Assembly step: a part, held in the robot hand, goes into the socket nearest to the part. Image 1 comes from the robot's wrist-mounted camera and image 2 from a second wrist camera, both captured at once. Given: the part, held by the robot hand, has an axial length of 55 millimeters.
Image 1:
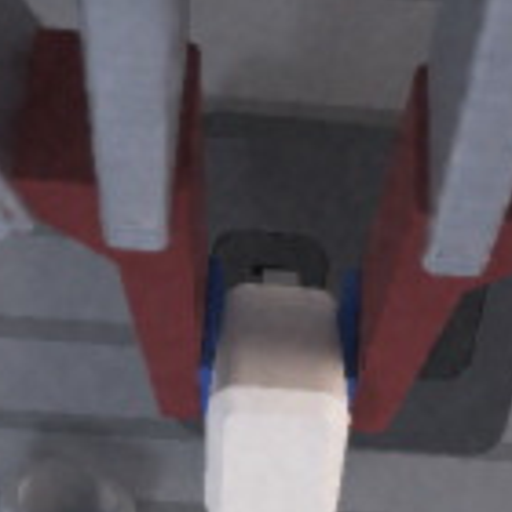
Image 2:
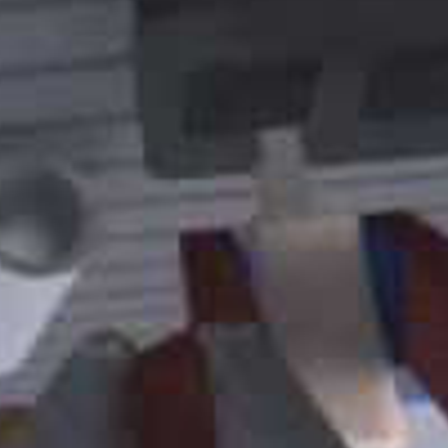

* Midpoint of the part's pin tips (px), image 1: (278, 305)
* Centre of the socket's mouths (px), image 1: (266, 302)
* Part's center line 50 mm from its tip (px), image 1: (274, 452)
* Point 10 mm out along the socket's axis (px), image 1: (264, 322)
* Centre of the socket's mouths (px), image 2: (248, 99)
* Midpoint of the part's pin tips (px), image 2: (273, 144)
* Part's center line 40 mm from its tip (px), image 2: (314, 373)
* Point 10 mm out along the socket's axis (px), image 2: (256, 148)
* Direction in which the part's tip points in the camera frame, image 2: [-0.06, -0.92, 0.39]
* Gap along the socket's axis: 11.4 mm
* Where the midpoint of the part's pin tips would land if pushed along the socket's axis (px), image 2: (263, 86)
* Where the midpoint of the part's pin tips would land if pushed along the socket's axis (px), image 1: (279, 283)
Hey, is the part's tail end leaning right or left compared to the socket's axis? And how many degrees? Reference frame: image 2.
Right, 1°
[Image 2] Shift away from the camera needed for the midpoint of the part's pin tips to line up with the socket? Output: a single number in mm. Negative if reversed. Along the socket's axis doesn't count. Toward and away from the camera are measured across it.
3.7
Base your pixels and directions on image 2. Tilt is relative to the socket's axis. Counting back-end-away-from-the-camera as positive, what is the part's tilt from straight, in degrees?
2 degrees
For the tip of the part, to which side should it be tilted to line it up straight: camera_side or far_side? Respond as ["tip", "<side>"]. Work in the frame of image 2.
["tip", "far_side"]
